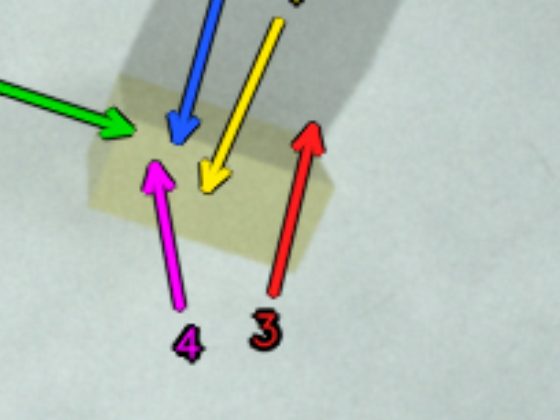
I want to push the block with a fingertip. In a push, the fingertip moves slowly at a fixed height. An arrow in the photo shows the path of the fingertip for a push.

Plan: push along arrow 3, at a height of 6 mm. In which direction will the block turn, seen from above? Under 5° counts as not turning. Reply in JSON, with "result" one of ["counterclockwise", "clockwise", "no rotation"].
{"result": "counterclockwise"}
